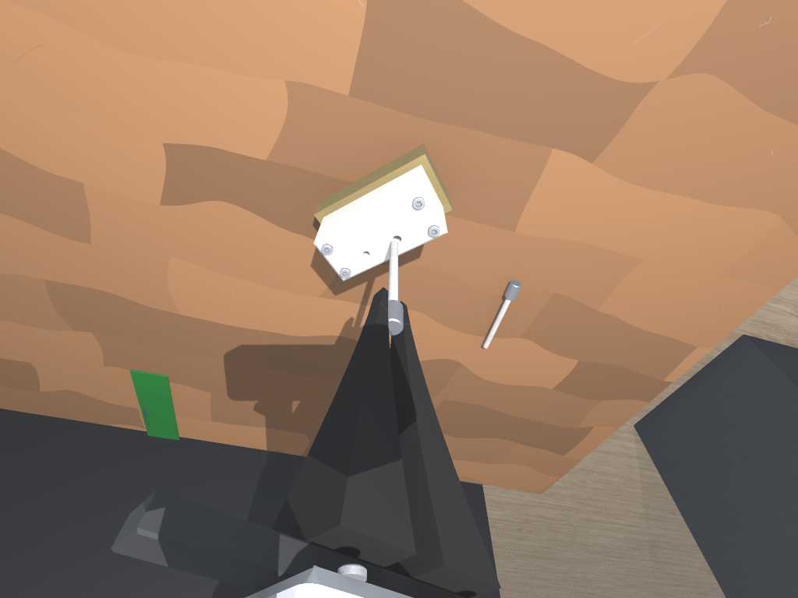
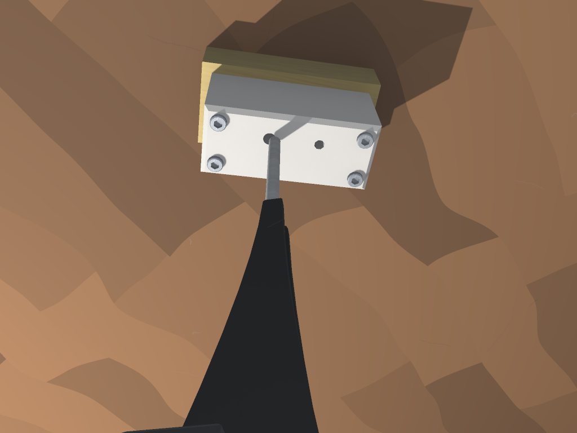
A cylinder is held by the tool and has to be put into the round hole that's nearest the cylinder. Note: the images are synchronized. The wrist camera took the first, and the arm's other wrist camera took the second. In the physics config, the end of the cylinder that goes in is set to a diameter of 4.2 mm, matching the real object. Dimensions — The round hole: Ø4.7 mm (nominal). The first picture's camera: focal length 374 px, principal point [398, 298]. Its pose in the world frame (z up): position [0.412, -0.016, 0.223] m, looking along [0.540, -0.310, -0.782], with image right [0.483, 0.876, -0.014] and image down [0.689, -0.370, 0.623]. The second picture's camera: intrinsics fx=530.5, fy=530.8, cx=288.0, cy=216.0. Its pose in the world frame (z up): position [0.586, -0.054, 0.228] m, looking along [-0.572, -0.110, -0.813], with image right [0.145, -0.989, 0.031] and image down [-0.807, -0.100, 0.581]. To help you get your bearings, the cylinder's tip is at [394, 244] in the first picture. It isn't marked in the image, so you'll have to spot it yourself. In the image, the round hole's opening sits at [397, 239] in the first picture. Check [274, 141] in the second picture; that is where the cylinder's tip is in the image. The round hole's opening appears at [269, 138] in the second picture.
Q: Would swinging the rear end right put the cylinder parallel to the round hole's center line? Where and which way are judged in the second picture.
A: Yes

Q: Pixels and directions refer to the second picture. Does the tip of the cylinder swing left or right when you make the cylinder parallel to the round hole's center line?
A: Left

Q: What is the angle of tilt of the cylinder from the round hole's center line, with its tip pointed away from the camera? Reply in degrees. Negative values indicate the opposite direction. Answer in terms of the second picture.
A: -1

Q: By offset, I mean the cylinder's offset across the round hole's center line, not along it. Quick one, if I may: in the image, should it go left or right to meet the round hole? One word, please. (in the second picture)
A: left
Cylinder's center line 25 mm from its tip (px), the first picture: [393, 269]
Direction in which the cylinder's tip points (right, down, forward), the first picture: [0.00, -0.60, 0.80]
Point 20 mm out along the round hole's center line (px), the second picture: [269, 166]
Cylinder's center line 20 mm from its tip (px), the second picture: [273, 170]
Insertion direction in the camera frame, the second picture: [-0.03, -0.58, 0.81]
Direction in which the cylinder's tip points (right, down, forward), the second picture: [0.00, -0.60, 0.80]
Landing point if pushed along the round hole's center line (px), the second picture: [274, 138]
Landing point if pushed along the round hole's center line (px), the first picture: [394, 241]

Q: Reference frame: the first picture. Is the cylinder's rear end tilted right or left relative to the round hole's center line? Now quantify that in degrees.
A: Right, 1°

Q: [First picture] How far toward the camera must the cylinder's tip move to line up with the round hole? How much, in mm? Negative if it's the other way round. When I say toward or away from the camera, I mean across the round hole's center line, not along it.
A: +1.3
